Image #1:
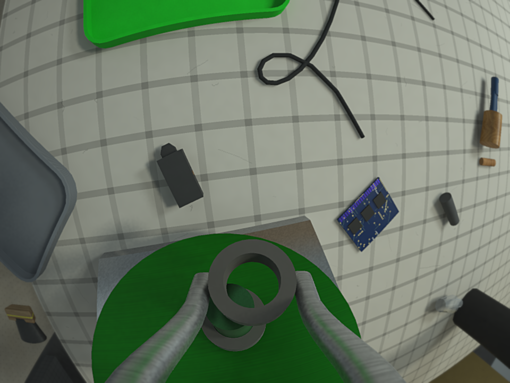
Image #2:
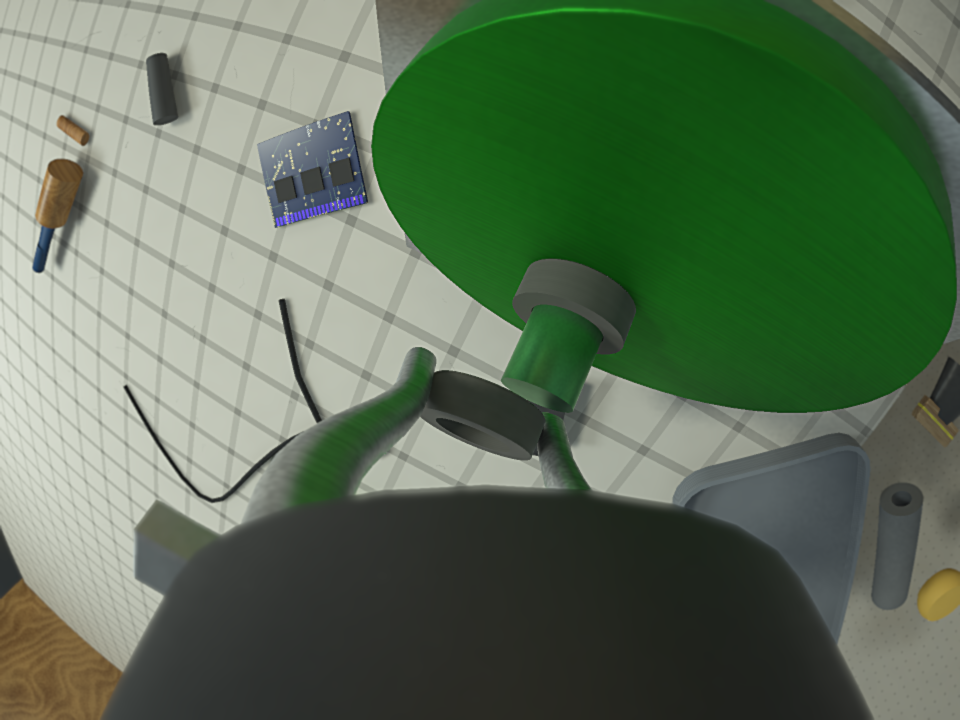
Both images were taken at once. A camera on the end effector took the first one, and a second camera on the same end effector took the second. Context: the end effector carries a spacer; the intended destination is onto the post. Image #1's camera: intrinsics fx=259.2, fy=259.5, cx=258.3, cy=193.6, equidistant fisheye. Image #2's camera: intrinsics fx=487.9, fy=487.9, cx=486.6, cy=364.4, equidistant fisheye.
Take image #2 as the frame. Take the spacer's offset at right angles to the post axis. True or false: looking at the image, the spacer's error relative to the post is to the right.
False

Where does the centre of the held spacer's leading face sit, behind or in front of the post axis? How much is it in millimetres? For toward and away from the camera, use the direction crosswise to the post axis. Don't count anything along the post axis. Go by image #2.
4 mm behind

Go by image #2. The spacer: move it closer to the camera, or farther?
Closer

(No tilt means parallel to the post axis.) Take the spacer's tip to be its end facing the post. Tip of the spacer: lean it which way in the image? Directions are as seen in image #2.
Right

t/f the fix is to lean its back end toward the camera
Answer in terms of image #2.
false

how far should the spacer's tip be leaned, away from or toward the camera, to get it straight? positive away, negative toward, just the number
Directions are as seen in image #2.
-5°
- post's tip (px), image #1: (229, 306)
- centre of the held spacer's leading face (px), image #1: (252, 286)
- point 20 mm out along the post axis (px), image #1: (223, 289)
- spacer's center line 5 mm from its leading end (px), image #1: (252, 283)
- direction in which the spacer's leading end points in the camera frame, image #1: [-0.01, 0.56, 0.83]
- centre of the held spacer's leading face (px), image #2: (488, 399)
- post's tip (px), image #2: (536, 395)
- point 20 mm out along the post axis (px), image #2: (501, 473)
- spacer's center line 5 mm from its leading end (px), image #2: (480, 417)
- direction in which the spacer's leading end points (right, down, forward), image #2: [0.38, -0.87, 0.31]
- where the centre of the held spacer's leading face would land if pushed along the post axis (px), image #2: (496, 381)
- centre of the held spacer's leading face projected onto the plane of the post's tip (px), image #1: (252, 290)

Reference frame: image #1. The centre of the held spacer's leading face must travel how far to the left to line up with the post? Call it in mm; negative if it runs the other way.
+10

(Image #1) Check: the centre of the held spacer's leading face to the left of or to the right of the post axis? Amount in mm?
10 mm right
